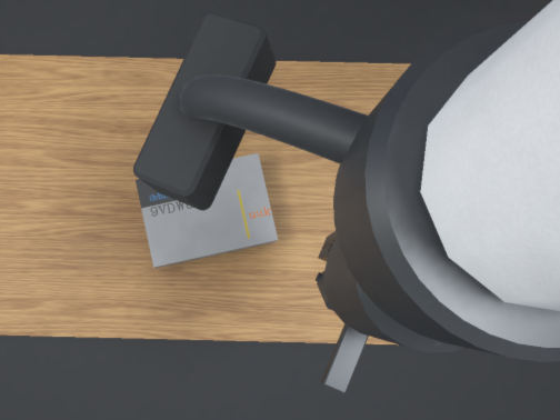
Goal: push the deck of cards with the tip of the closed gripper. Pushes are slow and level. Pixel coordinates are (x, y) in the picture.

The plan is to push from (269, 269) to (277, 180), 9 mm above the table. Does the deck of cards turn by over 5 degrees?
Yes.
